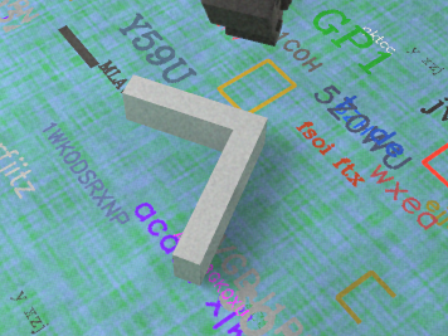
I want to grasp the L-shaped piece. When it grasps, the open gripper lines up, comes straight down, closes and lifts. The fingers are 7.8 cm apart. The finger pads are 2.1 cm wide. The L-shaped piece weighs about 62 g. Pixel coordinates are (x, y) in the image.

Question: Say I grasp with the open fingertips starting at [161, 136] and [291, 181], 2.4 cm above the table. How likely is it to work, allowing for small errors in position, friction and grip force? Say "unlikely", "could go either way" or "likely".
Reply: could go either way
